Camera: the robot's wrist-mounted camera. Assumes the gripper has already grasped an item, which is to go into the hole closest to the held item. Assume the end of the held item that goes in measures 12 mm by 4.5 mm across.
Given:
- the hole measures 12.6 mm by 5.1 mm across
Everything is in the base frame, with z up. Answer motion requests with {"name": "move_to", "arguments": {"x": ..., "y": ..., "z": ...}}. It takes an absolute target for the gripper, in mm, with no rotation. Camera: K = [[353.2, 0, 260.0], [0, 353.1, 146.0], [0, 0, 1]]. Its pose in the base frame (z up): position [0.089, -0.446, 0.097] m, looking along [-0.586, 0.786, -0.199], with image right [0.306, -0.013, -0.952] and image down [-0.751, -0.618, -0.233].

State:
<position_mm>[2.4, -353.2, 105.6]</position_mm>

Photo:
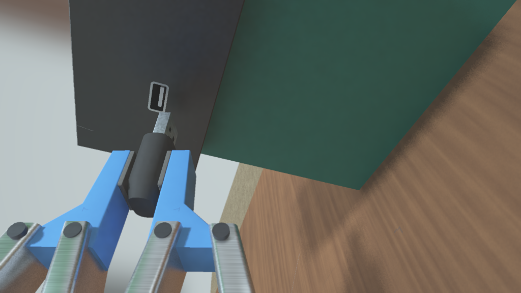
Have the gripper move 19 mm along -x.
{"name": "move_to", "arguments": {"x": -16.6, "y": -353.2, "z": 105.6}}
